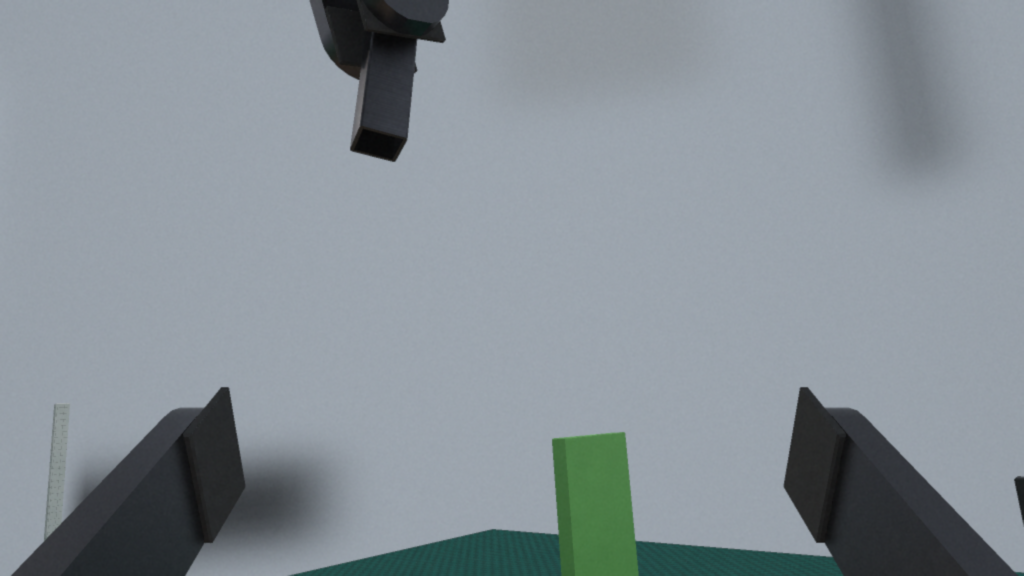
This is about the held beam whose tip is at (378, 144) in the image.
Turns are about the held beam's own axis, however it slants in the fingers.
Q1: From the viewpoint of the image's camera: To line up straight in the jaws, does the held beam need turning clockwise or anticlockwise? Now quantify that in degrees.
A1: Clockwise, 12 degrees

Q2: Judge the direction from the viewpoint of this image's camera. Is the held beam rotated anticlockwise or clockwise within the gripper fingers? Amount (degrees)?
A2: Anticlockwise, 12 degrees

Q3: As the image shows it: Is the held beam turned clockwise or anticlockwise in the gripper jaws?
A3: Anticlockwise
